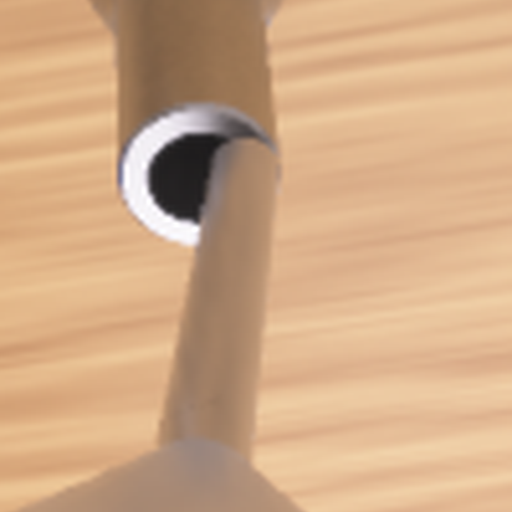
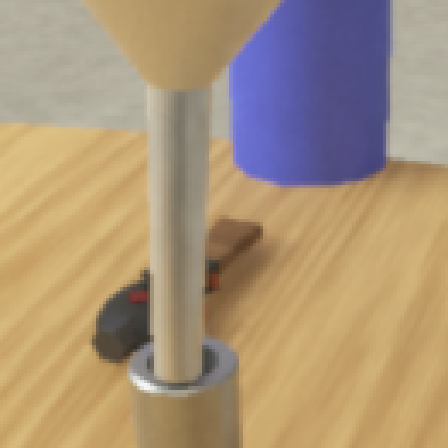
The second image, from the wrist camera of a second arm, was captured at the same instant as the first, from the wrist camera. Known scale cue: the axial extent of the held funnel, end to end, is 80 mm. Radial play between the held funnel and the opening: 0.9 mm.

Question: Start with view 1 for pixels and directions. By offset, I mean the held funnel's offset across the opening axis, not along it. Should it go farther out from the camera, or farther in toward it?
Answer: Farther out from the camera, 1 mm.
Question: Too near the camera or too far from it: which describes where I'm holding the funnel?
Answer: Too near the camera.
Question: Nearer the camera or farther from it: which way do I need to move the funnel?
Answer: Farther from it.
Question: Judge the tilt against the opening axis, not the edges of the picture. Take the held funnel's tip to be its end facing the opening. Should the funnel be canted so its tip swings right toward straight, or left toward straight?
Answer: Left
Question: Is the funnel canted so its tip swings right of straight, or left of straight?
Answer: Right
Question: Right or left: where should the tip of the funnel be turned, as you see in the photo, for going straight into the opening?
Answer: left
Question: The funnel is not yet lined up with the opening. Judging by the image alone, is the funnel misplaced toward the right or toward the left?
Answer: Toward the right
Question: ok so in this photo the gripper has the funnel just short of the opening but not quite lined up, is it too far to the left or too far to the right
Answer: too far to the right
